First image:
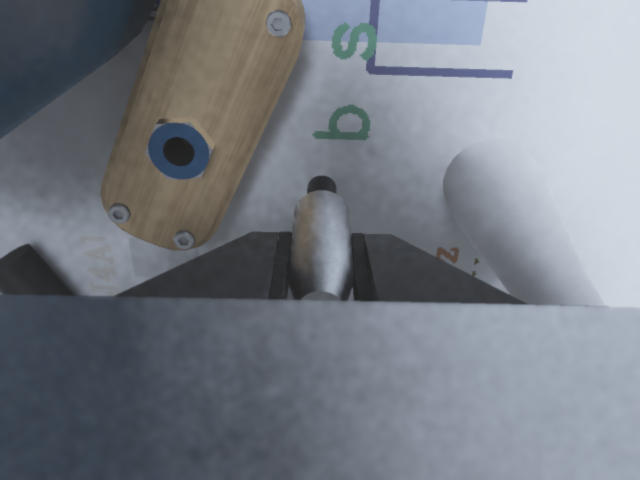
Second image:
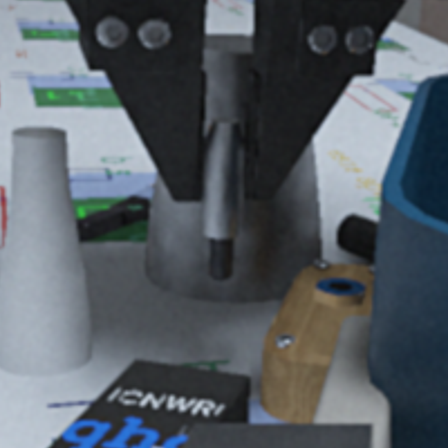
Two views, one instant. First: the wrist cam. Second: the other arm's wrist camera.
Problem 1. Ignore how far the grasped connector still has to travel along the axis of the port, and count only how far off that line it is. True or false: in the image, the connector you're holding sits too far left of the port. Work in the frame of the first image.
False
